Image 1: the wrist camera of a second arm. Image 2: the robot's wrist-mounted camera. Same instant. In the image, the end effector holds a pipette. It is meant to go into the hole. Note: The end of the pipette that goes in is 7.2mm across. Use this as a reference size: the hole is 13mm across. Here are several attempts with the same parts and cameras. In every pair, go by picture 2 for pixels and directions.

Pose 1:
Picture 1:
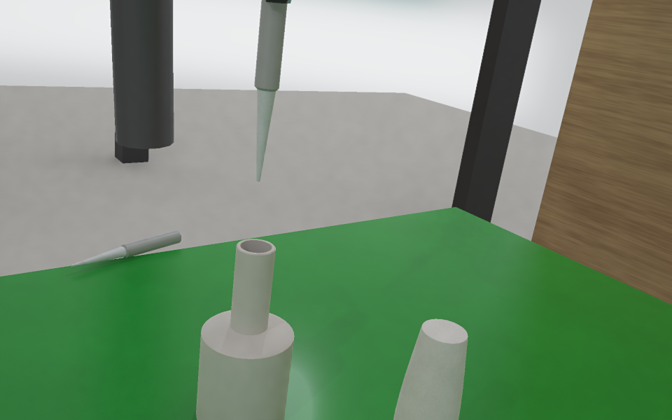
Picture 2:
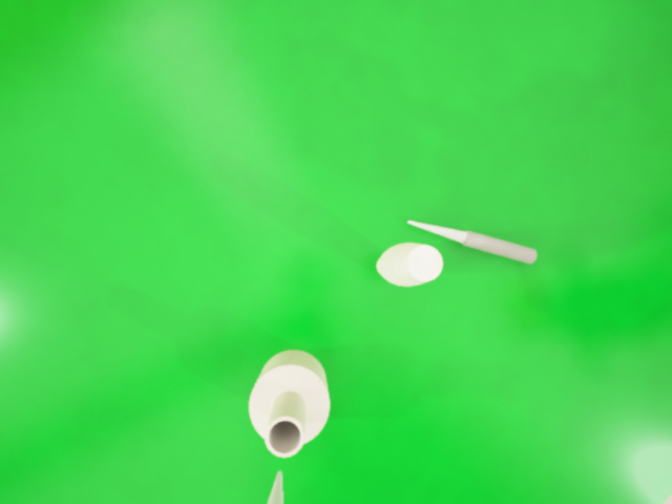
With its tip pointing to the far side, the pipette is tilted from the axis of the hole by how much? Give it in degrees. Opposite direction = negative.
0
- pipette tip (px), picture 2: (279,473)
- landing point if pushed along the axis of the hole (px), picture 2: (284,440)

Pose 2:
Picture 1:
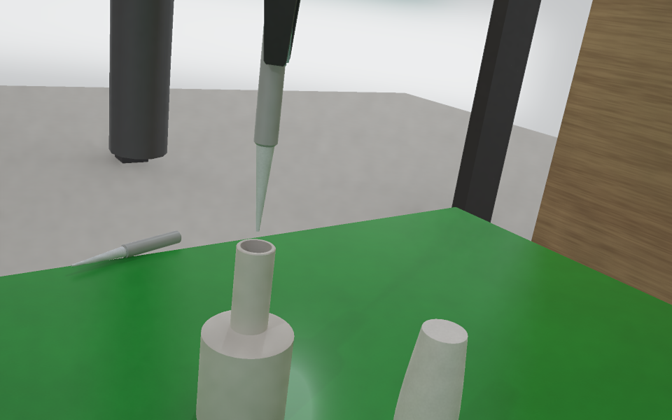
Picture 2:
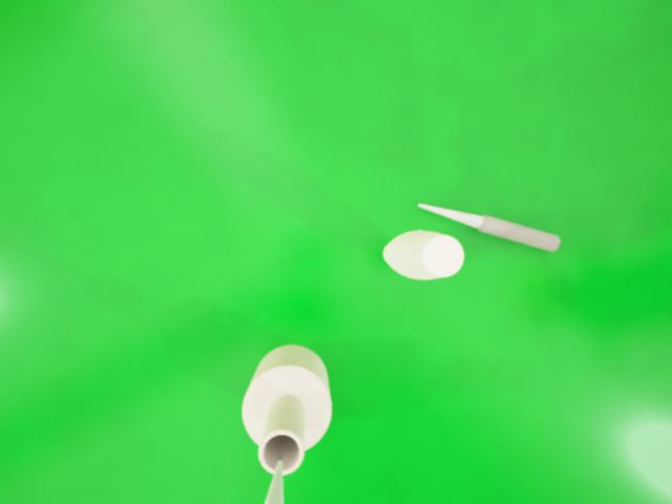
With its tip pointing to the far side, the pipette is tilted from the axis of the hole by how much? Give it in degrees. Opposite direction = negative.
0
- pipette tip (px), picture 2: (280,462)
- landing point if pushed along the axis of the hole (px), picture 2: (281,452)

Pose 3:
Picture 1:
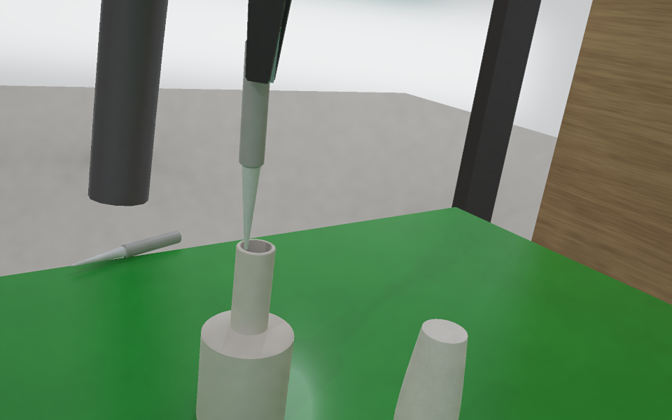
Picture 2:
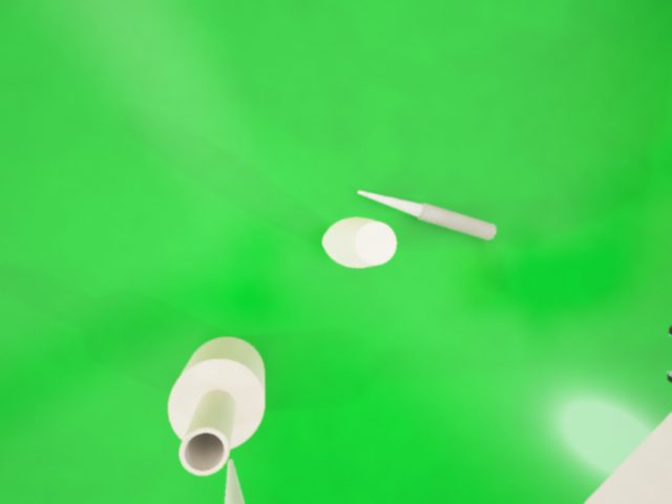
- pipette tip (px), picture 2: (230,461)
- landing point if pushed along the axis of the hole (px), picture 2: (230,458)
